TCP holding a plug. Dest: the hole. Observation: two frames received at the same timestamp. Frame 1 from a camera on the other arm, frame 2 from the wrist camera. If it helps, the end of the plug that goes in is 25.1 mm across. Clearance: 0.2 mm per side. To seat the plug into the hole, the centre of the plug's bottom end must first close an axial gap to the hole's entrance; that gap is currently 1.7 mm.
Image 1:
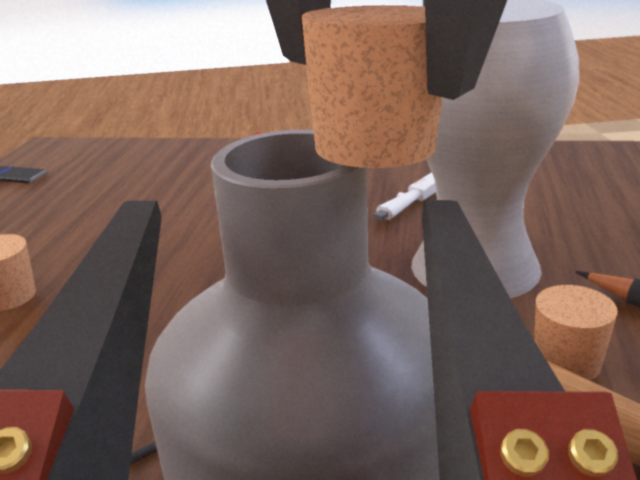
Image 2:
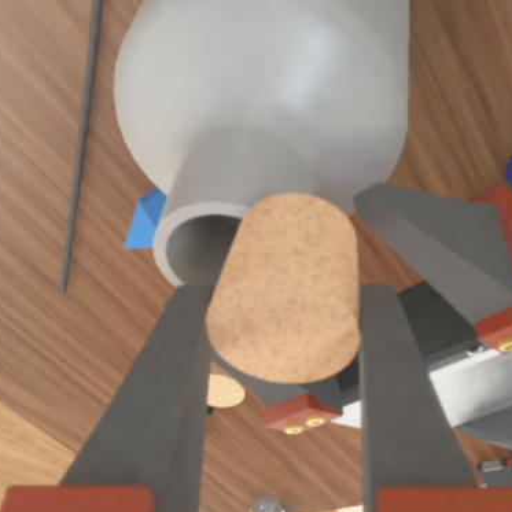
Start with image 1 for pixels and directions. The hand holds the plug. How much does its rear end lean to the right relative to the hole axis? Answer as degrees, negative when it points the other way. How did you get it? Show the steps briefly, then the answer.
Leading end at (375, 147)
20 mm back along its center line: (376, 41)
If it were straight, that would be at (373, 42)
The difference has a component of 3.2 px to the right
At about 5.57 px/mm, that's 3.2 / 5.57 = 0.6 mm
Its rear end leans asin(0.6 / 20) = 2° that way, so its leading end points to the left
So: 2
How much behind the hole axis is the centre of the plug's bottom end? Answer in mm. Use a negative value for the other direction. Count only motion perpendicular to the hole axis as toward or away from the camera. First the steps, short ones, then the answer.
Image 1: leading end at (375, 147), hole at (288, 154)
Image 2: leading end at (297, 241), hole at (226, 261)
Let g be the gap along the axis, d the offset away from image 1's camera, and s the offset to the right in image 1
s ≈ 17.0 mm
In image 1 it looks 0.2 mm out along the axis: 0.93 g + 0.35 d - 0.02 s = 0.2
In image 2 it looks 12.5 mm across the axis (right is positive): -0.8 d + 0.6 s = 12.5
Solving: g = 1.7 mm, d = -2.9 mm
So: -2.9
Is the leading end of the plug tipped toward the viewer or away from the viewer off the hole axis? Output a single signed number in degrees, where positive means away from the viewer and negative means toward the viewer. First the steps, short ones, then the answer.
Leading end at (375, 147)
20 mm back along its center line: (376, 41)
If it were straight, that would be at (373, 42)
The difference has a component of 1.0 px away from the viewer
At about 1.26 px/mm, that's 1.0 / 1.26 = 0.8 mm
Its rear end leans asin(0.8 / 20) = 2° that way, so its leading end points toward the viewer
So: -2
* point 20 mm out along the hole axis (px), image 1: (280, 53)
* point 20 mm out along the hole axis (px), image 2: (209, 335)
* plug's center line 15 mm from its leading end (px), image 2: (288, 295)
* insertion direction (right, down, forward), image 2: [0.09, -0.76, 0.64]
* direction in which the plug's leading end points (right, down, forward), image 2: [0.09, -0.73, 0.68]
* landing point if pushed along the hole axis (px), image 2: (298, 235)
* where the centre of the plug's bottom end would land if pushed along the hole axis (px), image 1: (375, 155)
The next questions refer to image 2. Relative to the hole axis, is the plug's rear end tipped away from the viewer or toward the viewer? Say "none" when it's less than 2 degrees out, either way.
toward
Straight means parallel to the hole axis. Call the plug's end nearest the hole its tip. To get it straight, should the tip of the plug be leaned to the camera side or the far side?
Lean it 3° to the camera side.
